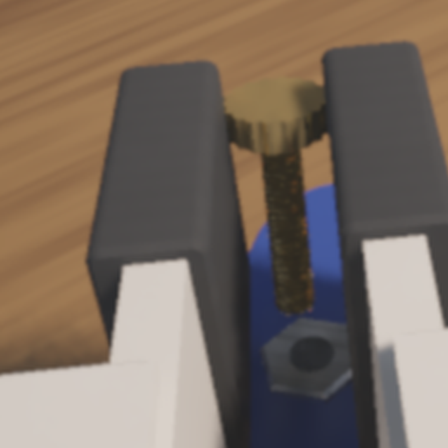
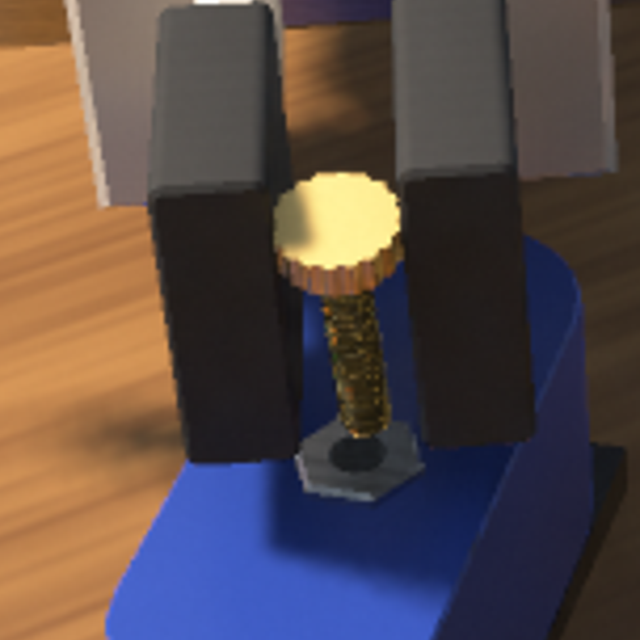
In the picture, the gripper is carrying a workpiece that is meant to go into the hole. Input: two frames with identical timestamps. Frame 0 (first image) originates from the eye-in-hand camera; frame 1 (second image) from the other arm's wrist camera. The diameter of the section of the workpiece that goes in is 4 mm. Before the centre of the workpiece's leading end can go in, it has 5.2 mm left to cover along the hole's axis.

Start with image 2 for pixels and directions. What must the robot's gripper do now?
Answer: Tilt the workpiece's rear end 9° to the far side, pivoting on its tip. Move the workpiece 1 mm left and 2 mm to the far side. Then push it straight in.
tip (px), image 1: (295, 303)
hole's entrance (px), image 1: (311, 353)
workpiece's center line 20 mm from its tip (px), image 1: (277, 122)
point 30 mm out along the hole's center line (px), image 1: (280, 109)
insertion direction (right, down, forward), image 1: [0.06, 0.83, 0.55]
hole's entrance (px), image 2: (358, 453)
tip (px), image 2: (366, 418)
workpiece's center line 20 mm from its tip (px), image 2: (338, 241)
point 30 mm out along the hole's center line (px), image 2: (323, 143)
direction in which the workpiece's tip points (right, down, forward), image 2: [0.02, 0.67, 0.74]
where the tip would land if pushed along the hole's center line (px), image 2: (371, 468)
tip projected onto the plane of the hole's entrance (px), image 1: (300, 340)
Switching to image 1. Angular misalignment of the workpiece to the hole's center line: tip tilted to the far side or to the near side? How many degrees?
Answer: near side, 9°
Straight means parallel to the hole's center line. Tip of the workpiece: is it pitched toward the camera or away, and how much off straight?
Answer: Toward, 9°
